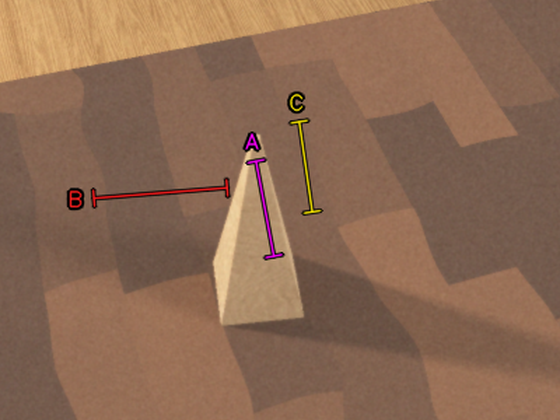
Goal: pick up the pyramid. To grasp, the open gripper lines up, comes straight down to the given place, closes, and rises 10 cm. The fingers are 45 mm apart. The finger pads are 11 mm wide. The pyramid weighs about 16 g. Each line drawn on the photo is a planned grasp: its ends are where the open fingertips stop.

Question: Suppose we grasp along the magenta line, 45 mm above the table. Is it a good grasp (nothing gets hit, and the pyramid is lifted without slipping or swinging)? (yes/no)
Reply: yes
